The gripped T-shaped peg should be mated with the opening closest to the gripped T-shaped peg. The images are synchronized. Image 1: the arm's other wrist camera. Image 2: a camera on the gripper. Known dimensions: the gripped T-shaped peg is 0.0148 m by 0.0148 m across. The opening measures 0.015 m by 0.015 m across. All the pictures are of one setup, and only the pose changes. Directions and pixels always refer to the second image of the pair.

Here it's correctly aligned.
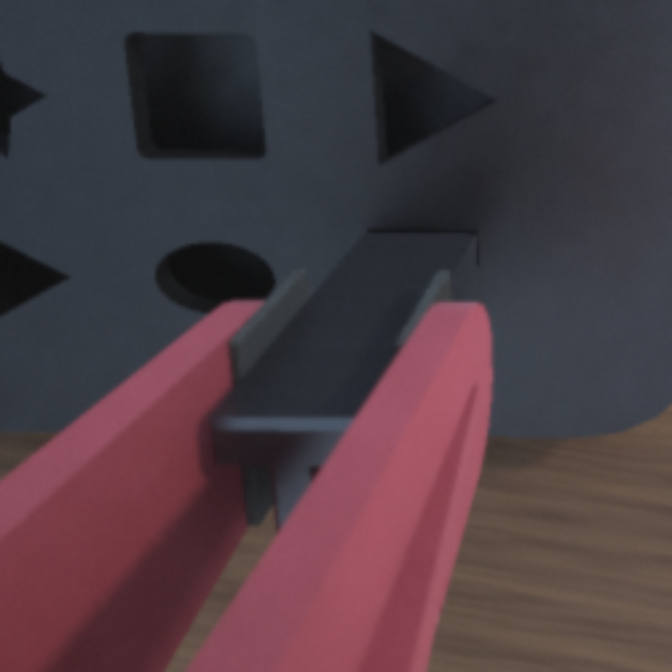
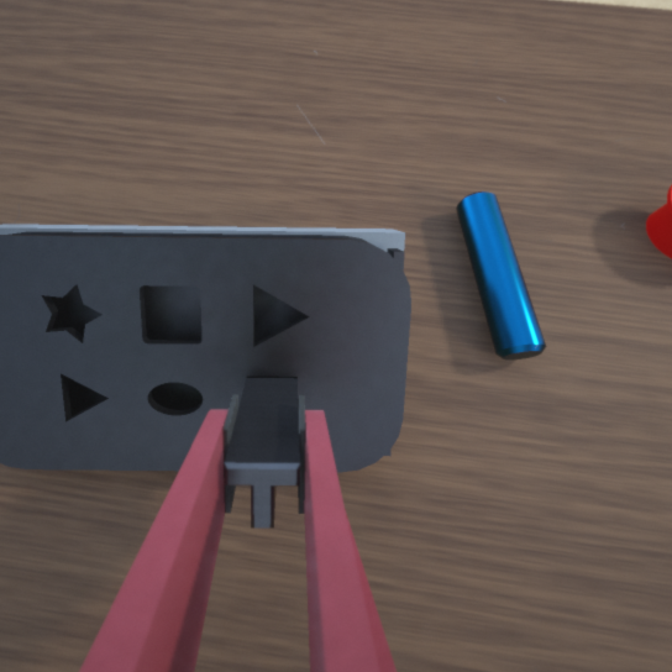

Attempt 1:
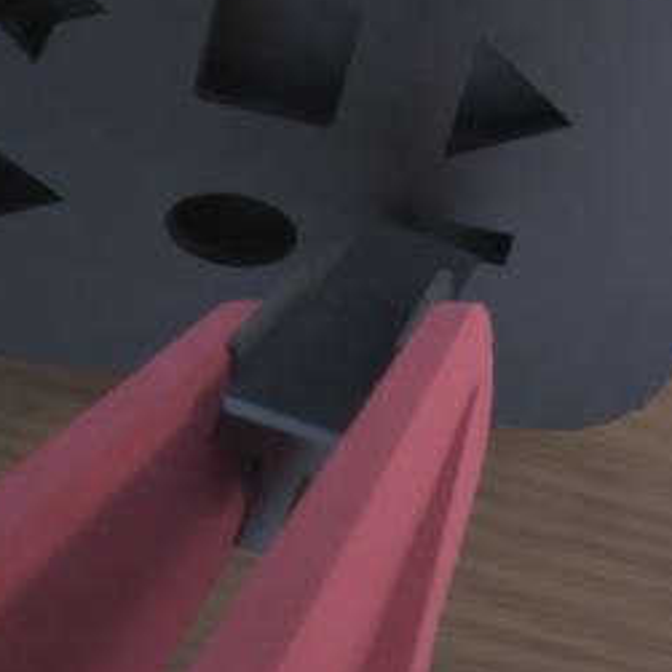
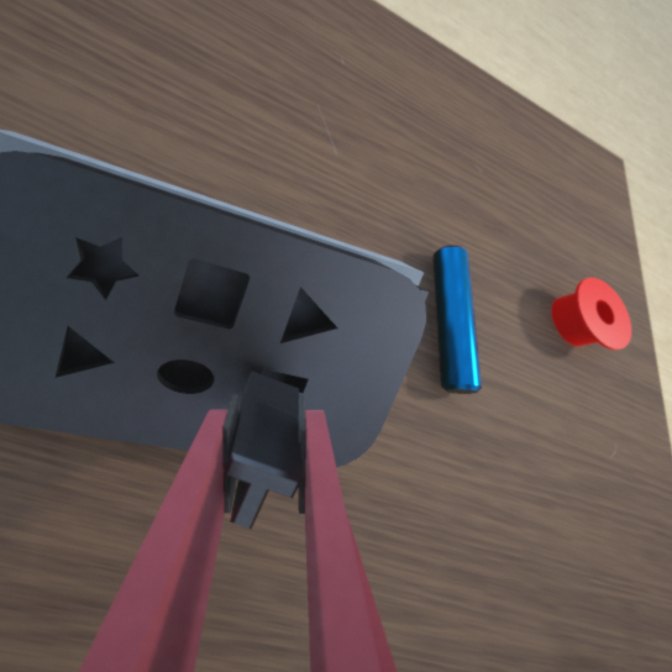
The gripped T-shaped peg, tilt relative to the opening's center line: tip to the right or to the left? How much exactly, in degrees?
11° right
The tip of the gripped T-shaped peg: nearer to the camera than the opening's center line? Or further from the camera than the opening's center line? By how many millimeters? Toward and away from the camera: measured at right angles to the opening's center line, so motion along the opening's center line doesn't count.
2 mm nearer
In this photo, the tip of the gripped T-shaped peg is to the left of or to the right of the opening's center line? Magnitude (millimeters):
4 mm left
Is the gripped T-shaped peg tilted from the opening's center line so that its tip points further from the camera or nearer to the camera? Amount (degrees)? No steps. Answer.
8° further
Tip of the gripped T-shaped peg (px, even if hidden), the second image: [266, 400]
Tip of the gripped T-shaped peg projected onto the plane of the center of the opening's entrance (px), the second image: [264, 392]
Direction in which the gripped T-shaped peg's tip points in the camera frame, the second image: [0.00, -0.20, 0.98]

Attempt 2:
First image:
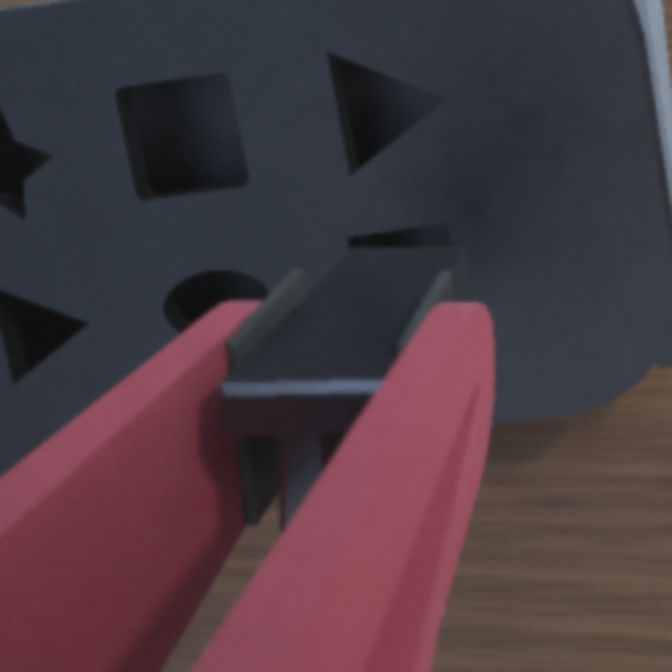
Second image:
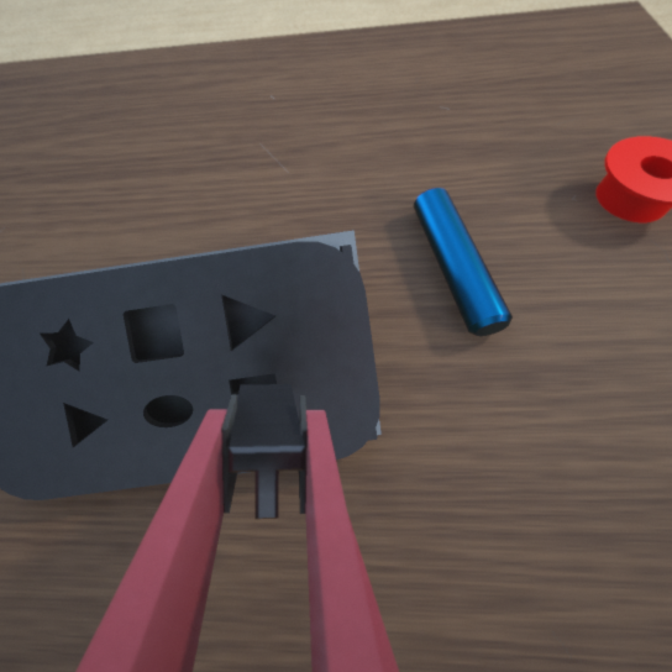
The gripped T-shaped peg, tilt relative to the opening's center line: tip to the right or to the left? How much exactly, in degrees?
4° left
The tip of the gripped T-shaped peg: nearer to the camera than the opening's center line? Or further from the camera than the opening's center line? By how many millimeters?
2 mm nearer
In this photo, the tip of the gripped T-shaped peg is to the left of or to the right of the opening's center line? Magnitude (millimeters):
4 mm right
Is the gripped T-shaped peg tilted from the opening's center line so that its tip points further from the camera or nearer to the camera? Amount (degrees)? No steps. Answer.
3° further
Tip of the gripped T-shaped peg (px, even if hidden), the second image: [265, 408]
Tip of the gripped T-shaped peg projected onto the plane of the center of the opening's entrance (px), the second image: [268, 396]
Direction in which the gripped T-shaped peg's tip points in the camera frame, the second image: [-0.07, -0.06, 1.00]

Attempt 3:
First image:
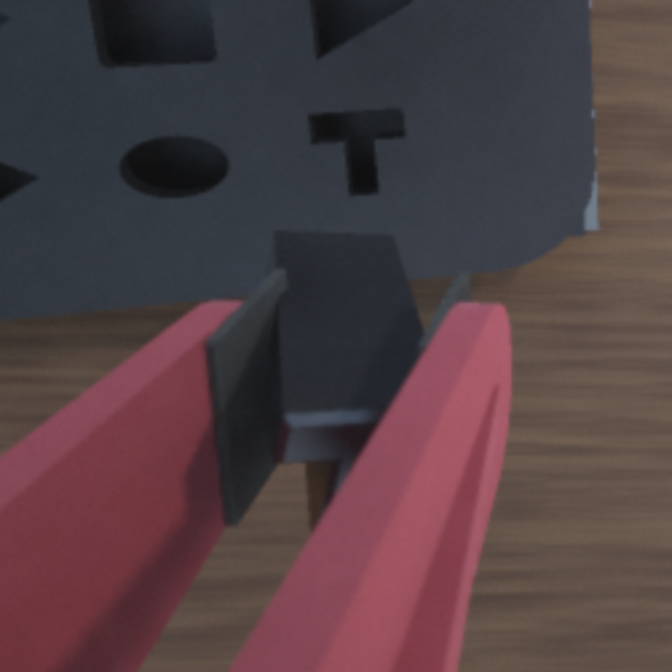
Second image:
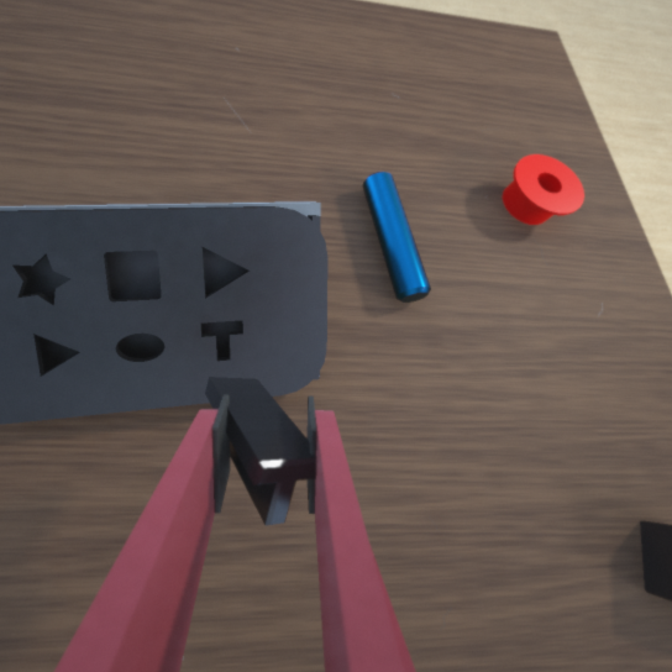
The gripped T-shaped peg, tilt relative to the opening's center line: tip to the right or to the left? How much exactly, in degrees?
16° left
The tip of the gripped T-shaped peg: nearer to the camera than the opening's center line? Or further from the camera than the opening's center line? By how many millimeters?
6 mm further
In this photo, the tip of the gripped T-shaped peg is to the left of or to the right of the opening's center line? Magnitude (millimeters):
0 mm
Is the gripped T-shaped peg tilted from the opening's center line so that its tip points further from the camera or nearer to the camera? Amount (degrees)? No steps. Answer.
2° nearer
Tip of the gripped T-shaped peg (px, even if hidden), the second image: [227, 400]
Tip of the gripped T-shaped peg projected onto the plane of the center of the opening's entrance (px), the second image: [224, 356]
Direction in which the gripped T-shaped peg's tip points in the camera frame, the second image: [-0.45, -0.22, 0.87]

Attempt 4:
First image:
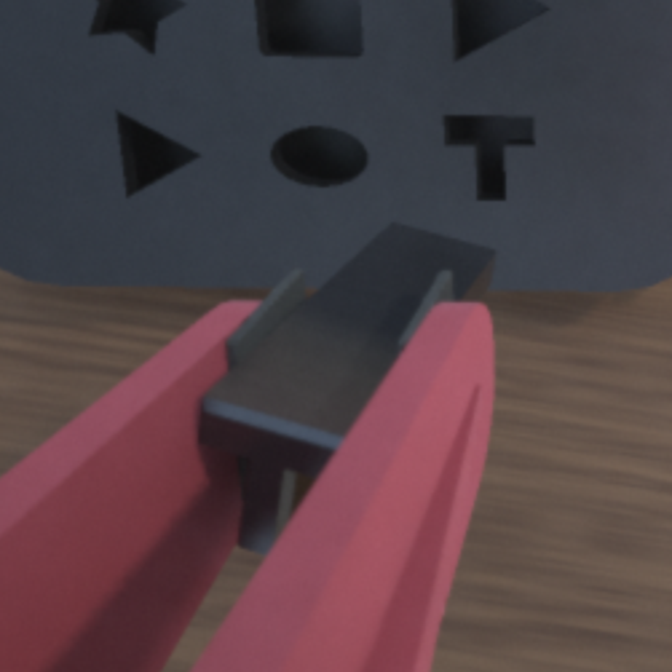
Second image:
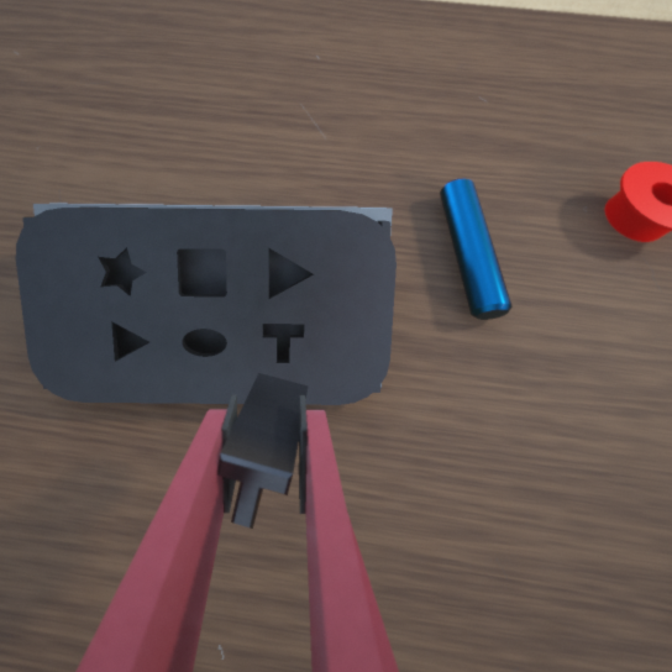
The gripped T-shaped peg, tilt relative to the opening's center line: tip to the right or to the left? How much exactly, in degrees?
7° right
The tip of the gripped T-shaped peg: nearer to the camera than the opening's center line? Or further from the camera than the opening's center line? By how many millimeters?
7 mm further
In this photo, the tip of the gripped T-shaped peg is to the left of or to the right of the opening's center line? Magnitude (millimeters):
0 mm
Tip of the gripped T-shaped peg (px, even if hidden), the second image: [278, 400]
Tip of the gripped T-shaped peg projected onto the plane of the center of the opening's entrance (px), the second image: [280, 362]
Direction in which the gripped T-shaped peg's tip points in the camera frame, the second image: [0.12, -0.19, 0.97]
